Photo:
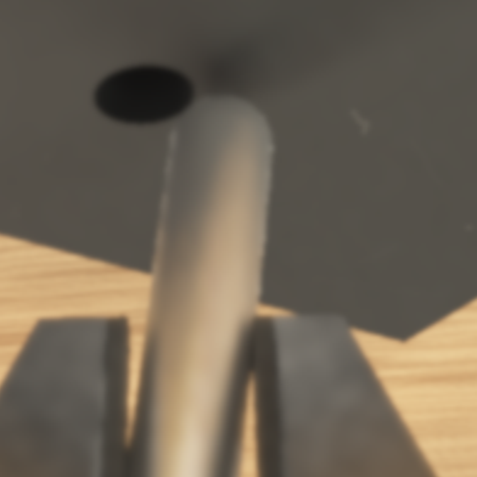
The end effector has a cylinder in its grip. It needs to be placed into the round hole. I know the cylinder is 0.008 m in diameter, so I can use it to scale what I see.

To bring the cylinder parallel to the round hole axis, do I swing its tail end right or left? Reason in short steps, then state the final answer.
Tip at (226, 105)
30 mm back along its center line: (185, 456)
If it were straight, that would be at (266, 457)
The difference has a component of 80.3 px left
At about 14.46 px/mm, that's 80.3 / 14.46 = 5.6 mm
Its tail end leans asin(5.6 / 30) = 11° that way, so its tip points right
So: right
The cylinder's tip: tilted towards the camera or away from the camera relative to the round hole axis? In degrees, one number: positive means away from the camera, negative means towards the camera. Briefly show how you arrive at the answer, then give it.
If it were straight, the cylinder would be seen about 55° from end-on
It's seen about 54° from end-on
Its tail end leans 55 - 54 = 1° towards the camera, so its tip points away from the camera
So: 1
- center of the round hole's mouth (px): (144, 95)
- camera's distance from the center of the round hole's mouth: 11.6 cm
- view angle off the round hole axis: 54 degrees
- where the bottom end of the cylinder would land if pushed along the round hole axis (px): (224, 91)
